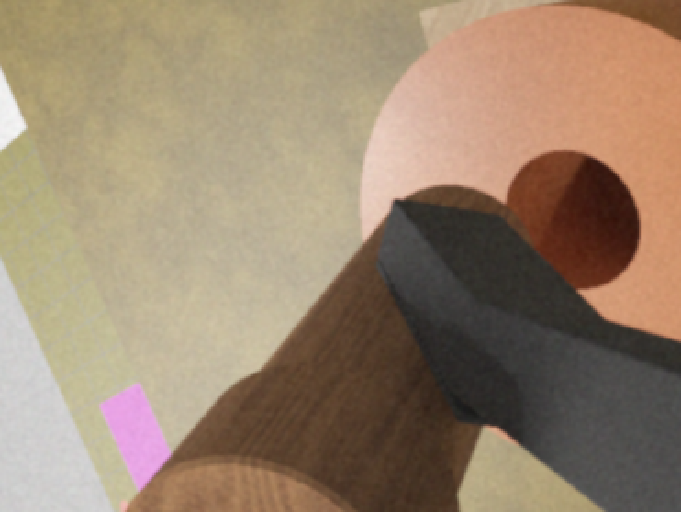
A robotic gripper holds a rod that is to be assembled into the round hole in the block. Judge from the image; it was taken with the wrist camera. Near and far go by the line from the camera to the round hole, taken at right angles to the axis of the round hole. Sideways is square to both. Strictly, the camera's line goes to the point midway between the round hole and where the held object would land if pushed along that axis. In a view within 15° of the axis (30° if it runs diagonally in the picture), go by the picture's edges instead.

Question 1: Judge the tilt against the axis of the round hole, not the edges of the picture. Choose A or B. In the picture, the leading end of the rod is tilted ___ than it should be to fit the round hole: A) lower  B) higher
B
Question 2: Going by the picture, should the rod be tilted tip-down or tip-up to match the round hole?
tip-down
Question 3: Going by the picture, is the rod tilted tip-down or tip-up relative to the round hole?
tip-up
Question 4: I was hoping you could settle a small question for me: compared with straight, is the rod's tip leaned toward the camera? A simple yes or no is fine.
No
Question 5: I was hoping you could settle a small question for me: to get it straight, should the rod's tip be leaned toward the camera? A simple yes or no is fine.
Yes
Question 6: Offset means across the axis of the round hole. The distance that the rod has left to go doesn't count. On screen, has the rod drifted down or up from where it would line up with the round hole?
Up
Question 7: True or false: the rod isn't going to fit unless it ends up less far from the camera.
False
